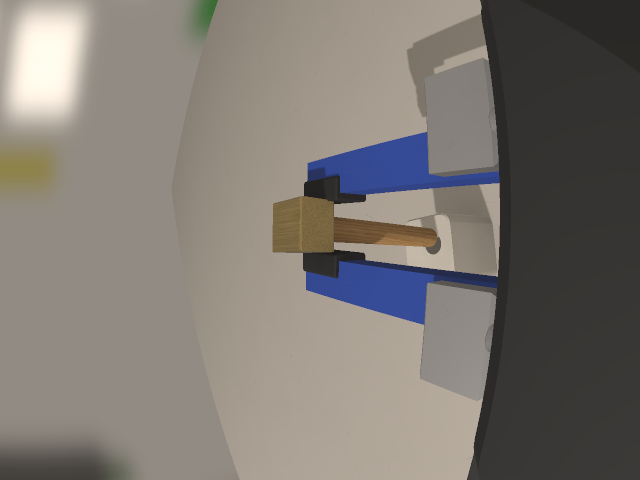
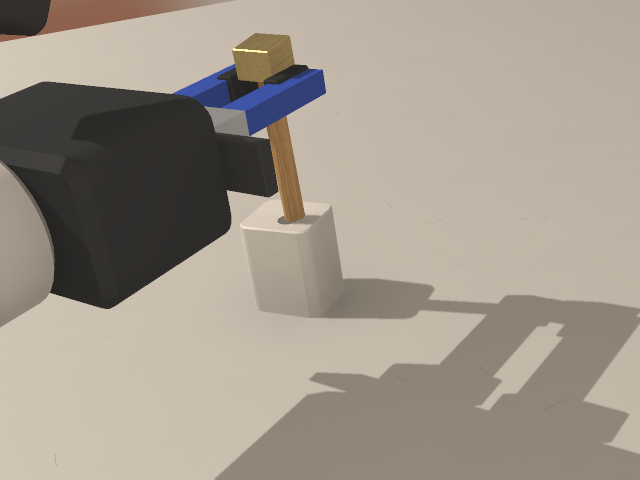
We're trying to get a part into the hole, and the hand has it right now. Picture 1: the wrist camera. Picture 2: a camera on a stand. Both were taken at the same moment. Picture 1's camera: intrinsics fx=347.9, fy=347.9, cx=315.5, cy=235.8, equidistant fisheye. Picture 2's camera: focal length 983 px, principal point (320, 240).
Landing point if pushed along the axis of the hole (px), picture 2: (295, 219)
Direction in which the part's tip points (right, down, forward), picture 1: [0.79, 0.05, 0.61]
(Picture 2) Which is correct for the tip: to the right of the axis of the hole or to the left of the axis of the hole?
Right
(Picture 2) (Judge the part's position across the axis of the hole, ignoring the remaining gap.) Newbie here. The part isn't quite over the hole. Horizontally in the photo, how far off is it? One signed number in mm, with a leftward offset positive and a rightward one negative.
-3 mm
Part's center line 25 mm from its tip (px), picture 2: (285, 166)
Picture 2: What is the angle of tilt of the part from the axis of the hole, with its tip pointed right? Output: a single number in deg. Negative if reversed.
1
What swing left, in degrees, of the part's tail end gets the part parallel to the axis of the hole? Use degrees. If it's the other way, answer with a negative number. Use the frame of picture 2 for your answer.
-1
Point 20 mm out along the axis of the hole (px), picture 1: (405, 244)
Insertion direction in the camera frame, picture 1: [0.85, 0.00, 0.53]
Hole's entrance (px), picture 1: (432, 243)
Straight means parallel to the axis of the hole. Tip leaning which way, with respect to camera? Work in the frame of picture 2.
Away from the camera.
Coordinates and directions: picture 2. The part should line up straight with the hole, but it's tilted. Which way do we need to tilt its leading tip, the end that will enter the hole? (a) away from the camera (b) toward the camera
b
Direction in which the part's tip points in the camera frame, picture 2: [0.15, 0.83, 0.54]
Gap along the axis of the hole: 2 mm
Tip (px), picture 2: (294, 215)
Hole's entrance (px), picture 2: (288, 219)
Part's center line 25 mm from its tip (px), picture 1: (397, 234)
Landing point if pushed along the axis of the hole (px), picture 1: (431, 237)
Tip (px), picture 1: (429, 237)
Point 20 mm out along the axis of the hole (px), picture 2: (281, 178)
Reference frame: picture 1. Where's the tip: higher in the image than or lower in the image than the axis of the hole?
Higher
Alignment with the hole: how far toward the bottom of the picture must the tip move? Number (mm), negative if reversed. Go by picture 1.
3
